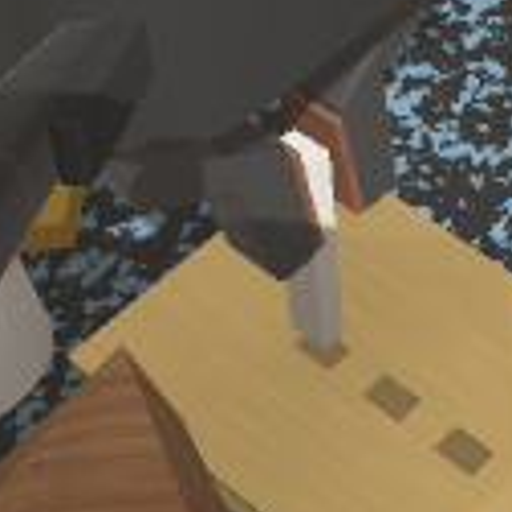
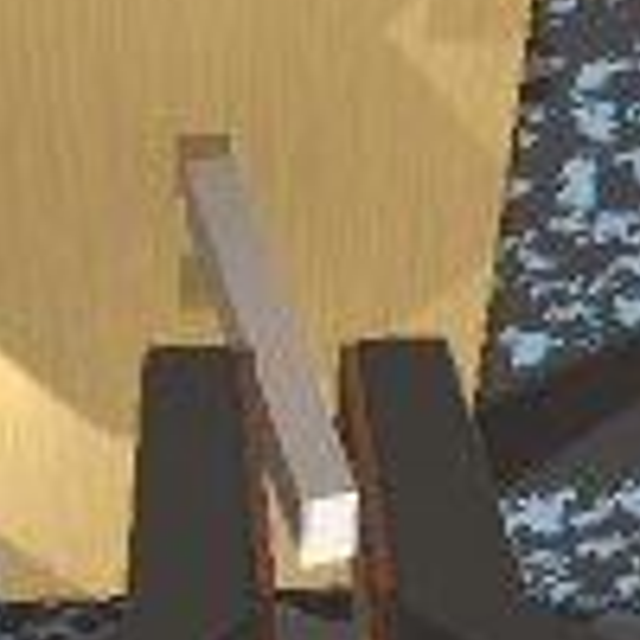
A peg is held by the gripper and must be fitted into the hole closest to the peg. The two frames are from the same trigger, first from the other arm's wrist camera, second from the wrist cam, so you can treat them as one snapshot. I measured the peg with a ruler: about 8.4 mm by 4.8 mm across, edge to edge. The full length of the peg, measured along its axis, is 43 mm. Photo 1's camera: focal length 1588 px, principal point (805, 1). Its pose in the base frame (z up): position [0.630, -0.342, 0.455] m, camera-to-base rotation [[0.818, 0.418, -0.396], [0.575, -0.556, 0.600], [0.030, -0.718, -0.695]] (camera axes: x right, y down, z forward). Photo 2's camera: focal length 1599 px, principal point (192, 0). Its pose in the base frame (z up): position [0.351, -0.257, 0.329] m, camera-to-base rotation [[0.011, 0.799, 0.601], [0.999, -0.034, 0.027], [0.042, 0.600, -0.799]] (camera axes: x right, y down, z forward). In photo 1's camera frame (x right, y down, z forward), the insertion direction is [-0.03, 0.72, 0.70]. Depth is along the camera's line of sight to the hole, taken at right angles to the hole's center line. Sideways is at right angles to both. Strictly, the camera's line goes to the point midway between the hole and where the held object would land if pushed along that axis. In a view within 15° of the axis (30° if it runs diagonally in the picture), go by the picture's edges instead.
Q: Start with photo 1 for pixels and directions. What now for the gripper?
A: Swing the peg's back end 8.2° to the left and 6.8° nearer to the camera, pivoting on its tip. Move the peg 1 mm nearer to the camera. Then guide it straight in.
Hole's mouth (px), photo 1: (322, 347)
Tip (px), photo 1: (317, 330)
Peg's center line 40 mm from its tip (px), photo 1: (301, 160)
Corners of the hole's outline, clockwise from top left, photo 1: (293, 345), (316, 323), (352, 349), (328, 371)
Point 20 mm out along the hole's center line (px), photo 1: (302, 281)
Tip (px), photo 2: (208, 190)
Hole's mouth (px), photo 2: (203, 166)
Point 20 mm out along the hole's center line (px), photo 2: (213, 308)
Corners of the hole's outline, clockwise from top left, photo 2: (175, 134), (230, 132), (230, 197), (176, 199)
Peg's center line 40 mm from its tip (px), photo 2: (318, 501)
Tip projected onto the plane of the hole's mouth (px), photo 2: (206, 162)
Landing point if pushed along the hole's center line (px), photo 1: (321, 344)
